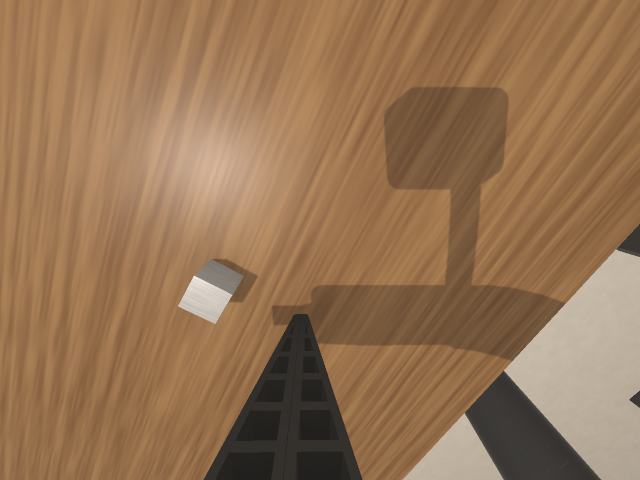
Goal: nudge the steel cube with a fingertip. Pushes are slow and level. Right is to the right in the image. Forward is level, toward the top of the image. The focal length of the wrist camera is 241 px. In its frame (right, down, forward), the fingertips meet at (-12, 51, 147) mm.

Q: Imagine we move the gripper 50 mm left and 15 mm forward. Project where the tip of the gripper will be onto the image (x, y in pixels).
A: (214, 301)

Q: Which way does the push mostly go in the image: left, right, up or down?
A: left

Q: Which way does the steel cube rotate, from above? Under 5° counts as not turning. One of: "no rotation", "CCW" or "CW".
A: CW
